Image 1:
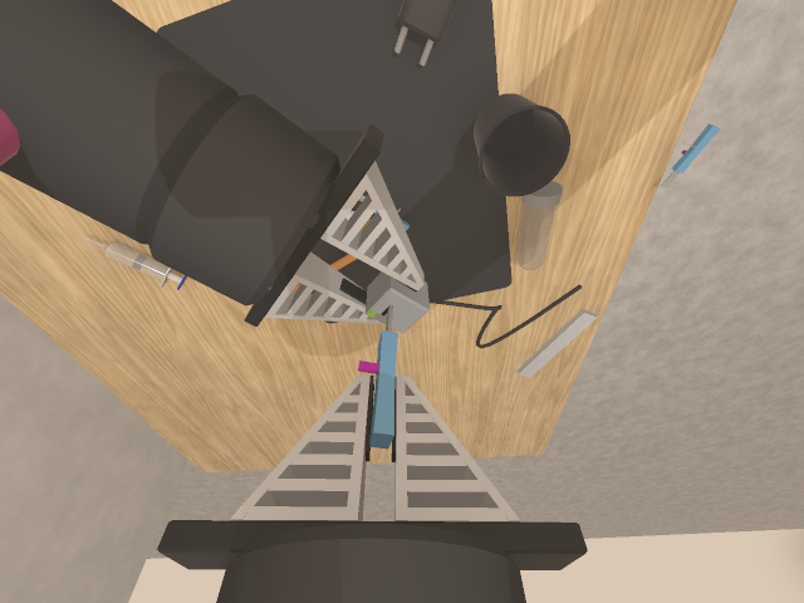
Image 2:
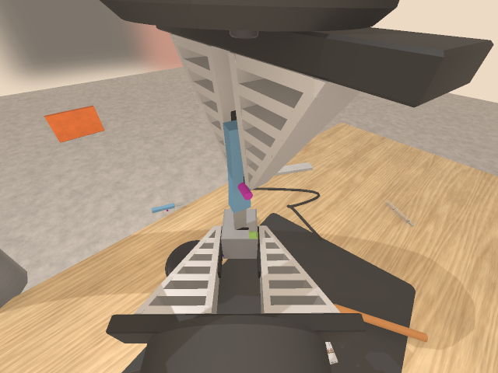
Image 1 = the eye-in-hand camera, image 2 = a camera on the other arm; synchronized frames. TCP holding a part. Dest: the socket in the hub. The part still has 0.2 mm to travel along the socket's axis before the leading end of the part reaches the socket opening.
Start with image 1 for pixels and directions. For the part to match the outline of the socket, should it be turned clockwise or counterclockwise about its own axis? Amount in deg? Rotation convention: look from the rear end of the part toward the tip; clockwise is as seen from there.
clockwise, 24°

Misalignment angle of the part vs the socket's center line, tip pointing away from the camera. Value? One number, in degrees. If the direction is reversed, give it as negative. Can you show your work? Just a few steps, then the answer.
If it were straight, the part would be seen about 44° from end-on
It's seen about 43° from end-on
Its rear end leans 44 - 43 = 1° towards the camera, so its tip points away from the camera
Answer: 1

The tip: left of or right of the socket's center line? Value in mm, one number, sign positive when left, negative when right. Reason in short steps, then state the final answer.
Tip at (389,310), socket at (386,310)
Gap along the axis ≈ 0.2 mm
Pushed straight in, it lands at (389,309)
Its miss has a component of 3.1 px right
Scale that way ≈ 2.56 px/mm
Offset = 3.1 / 2.56 = 1.2 mm
Answer: -1.2

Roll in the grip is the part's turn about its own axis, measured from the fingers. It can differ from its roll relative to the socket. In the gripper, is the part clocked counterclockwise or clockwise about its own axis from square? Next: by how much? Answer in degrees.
clockwise, 11°

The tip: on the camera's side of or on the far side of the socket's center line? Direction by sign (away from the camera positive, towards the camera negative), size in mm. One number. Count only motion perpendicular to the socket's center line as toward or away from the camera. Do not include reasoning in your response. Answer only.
-0.5

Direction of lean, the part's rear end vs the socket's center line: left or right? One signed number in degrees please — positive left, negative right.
2

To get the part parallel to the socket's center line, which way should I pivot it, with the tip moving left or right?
left
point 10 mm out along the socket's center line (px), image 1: (386,329)
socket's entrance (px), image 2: (242,228)
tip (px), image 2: (240,227)
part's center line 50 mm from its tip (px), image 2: (238,134)
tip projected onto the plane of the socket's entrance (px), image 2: (240,227)

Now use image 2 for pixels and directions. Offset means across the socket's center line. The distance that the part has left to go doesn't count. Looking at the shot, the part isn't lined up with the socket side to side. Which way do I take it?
Right

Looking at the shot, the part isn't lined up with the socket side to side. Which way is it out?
Left
